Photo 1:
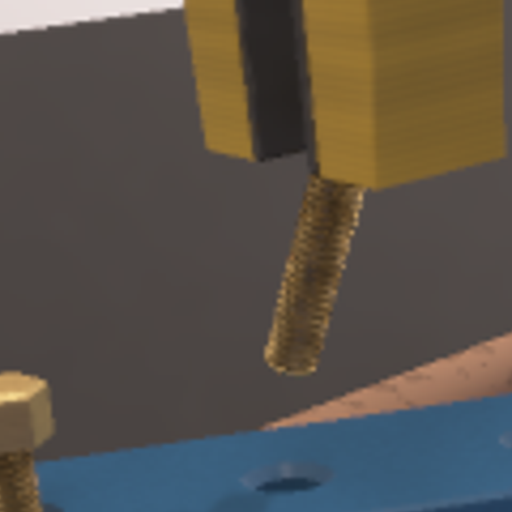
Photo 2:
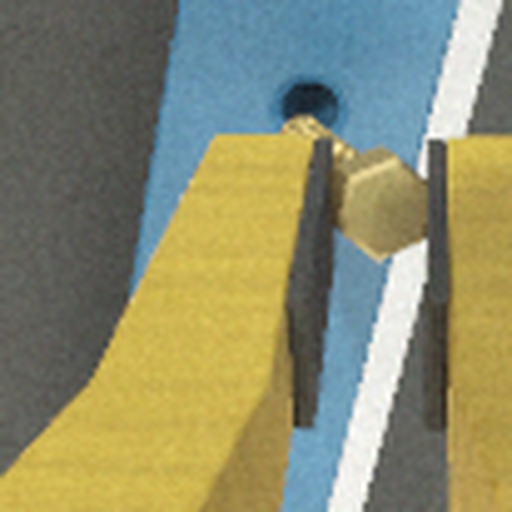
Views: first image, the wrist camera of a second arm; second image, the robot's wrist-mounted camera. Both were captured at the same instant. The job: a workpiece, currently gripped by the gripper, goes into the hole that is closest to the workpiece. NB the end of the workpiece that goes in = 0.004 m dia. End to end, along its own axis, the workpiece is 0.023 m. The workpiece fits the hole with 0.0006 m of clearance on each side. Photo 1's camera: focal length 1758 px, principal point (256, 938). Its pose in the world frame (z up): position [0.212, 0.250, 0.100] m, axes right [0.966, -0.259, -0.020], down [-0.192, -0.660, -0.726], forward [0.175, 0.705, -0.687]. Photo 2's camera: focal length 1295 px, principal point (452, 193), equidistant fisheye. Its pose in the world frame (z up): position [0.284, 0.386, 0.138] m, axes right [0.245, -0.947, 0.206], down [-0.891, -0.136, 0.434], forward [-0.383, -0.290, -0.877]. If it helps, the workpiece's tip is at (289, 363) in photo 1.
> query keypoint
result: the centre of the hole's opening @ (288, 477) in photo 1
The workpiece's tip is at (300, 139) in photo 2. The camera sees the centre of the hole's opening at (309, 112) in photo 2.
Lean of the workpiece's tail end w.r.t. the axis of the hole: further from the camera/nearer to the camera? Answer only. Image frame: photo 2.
nearer
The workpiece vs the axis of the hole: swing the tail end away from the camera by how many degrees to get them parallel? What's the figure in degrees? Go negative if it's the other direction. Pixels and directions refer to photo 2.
13.7
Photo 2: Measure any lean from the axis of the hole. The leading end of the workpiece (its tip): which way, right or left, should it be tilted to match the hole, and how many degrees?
Right, 17.0°
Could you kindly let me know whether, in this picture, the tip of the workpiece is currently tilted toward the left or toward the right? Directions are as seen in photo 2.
The tip is tilted toward the left.
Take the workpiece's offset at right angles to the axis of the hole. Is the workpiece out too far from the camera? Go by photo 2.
No
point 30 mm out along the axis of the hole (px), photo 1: (261, 34)
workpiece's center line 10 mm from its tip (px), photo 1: (323, 232)
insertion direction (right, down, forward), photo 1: [0.07, 0.84, 0.54]
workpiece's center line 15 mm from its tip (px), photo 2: (353, 181)
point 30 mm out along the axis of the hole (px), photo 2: (271, 266)
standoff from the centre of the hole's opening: 8 mm
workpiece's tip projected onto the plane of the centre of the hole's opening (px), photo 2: (309, 104)
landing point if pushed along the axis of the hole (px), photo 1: (296, 475)
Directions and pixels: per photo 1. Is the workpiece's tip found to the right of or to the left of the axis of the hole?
right
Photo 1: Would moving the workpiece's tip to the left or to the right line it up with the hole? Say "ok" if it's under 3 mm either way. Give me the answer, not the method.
ok
